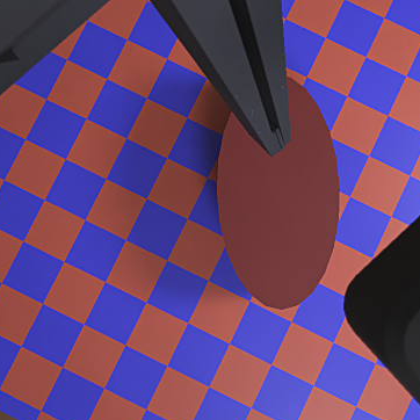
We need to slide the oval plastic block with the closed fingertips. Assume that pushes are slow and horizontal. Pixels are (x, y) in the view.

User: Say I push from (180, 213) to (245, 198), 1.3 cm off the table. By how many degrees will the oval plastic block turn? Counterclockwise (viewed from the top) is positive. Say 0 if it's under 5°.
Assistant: 0
